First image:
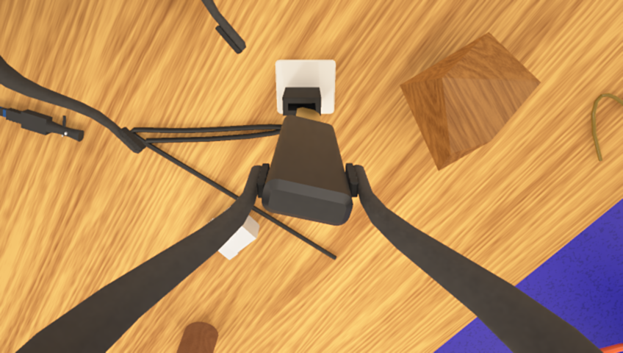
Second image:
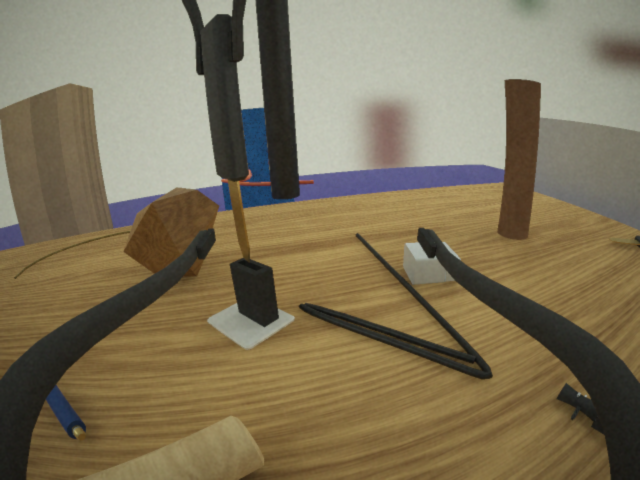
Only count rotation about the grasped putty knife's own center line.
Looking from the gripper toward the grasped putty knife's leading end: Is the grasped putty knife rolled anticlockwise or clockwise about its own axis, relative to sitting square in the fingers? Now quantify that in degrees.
Clockwise, 14 degrees
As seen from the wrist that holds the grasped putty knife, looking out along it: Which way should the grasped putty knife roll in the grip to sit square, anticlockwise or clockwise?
Anticlockwise
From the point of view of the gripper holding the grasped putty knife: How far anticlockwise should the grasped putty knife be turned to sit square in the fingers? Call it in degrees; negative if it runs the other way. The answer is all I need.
14
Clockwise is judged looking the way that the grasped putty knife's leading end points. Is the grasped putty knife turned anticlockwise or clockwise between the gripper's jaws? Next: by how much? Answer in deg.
Clockwise, 14 degrees
